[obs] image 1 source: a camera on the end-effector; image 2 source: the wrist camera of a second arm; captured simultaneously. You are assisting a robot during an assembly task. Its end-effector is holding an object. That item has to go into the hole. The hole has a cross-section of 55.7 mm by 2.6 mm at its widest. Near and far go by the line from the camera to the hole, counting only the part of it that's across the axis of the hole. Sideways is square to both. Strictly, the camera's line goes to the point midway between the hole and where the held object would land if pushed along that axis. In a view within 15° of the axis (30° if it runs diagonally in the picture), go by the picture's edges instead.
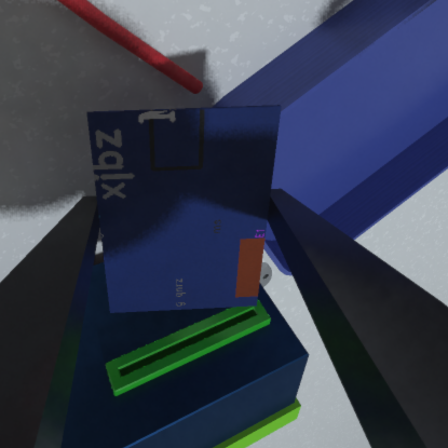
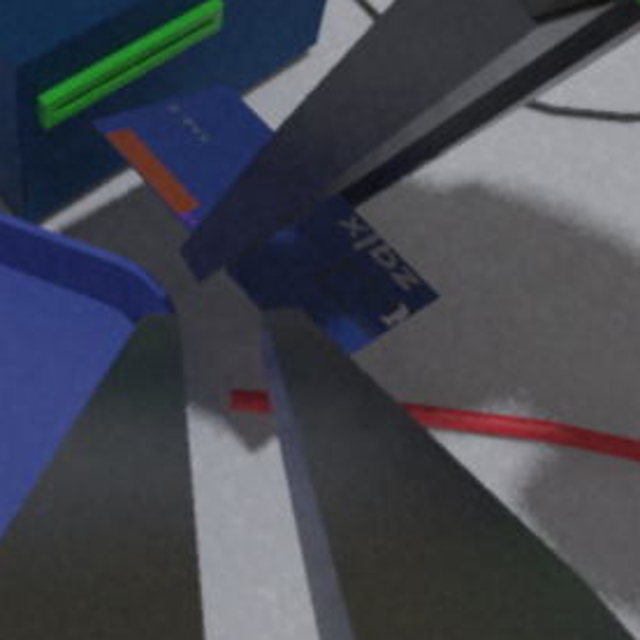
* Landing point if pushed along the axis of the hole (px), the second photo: (138, 79)
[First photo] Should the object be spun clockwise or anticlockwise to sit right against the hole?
anticlockwise
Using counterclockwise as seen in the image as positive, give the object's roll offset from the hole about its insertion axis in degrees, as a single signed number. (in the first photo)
-21
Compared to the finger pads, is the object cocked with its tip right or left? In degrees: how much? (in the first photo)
0°
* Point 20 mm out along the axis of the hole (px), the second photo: (186, 106)
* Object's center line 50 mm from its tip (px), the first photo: (184, 206)
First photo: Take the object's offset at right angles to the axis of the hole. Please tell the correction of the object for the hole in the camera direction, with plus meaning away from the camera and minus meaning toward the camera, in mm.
-6 mm
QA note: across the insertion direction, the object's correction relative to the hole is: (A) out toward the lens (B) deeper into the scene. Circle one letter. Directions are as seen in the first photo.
A
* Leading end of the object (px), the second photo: (163, 101)
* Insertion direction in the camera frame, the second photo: [-0.66, -0.58, 0.47]
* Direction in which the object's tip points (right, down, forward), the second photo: [-0.63, -0.64, 0.43]
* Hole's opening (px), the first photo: (191, 339)
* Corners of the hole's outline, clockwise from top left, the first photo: (119, 368), (253, 308), (257, 313), (121, 375)
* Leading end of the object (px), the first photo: (183, 308)
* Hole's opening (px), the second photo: (138, 64)
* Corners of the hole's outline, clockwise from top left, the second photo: (58, 107), (213, 18), (212, 24), (58, 113)
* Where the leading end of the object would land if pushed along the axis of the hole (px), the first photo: (183, 324)
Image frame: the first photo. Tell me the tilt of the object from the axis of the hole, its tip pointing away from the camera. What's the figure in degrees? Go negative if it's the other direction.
-4
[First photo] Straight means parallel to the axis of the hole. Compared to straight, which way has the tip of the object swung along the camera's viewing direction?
Toward the camera
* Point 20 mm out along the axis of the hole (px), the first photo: (192, 309)
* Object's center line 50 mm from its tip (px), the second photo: (284, 228)
